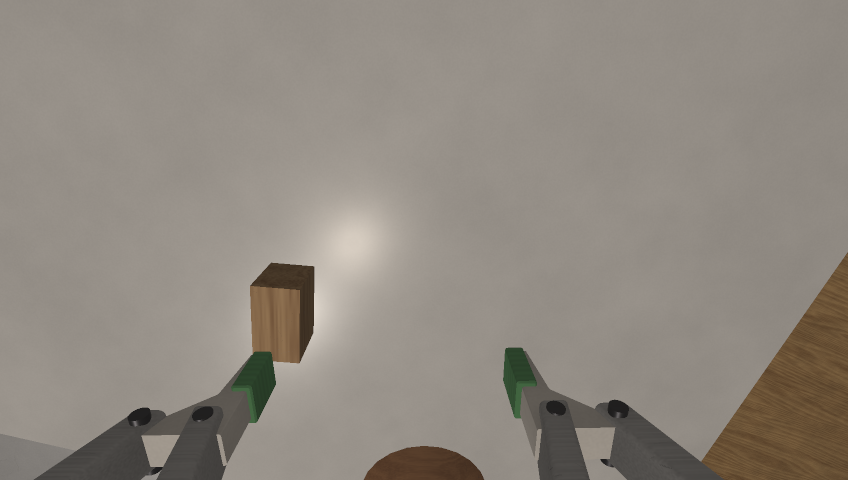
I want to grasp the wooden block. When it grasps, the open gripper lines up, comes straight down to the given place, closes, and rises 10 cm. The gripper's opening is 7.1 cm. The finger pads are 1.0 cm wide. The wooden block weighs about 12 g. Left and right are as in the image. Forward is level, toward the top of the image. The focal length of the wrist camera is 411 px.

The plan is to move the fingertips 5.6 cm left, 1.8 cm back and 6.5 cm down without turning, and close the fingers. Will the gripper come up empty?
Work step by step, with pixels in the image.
Open fingertips: (206, 316) and (356, 313)
Their height above the table: 1.3 cm
Way in: clear.
The fingers overlap it by 1.3 cm from their tips.
Width at the pads: 2.1 cm
Once gripped, the pads press on it head-on.
Weight: about 12 g
Center of mass: (284, 311), 0.2 cm horizontally from the middle of where it's gripped
The pads can hold that.
Answer: No
